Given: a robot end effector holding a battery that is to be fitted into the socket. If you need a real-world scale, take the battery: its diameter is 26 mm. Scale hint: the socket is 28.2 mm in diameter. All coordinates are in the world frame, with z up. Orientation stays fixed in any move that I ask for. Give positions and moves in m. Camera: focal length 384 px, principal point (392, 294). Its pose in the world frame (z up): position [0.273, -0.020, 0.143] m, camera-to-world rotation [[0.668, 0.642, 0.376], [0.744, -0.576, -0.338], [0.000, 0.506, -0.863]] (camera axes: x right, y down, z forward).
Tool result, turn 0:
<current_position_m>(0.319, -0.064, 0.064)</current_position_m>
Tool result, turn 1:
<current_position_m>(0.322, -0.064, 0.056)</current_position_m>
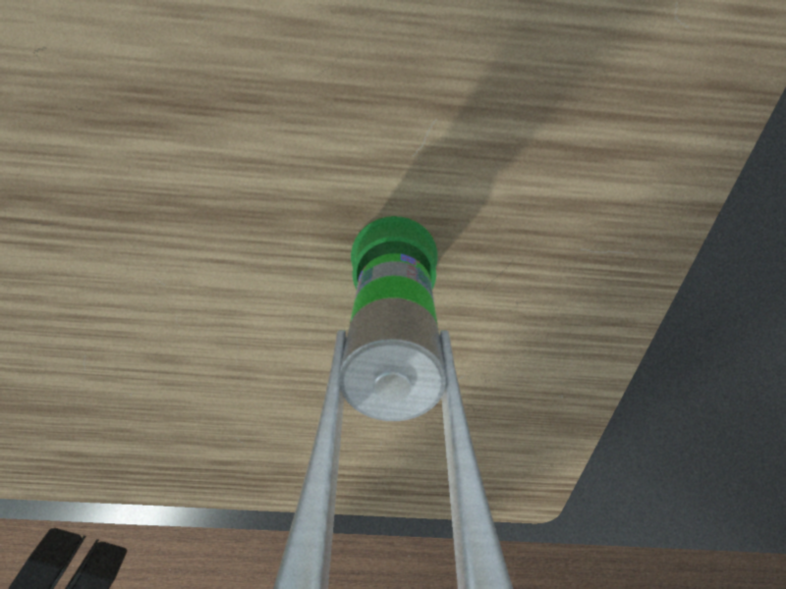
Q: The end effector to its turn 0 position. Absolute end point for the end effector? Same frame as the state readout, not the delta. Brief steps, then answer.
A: Now at (0.322, -0.064, 0.056)
Move by (-0.003, 0.000, 0.008)
x: 0.322 - 0.003 = 0.319
y: -0.064 + 0.000 = -0.064
z: 0.056 + 0.008 = 0.064
Answer: (0.319, -0.064, 0.064)
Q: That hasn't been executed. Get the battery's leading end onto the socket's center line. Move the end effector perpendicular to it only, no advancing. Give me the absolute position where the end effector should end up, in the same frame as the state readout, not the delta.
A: (0.322, -0.064, 0.056)
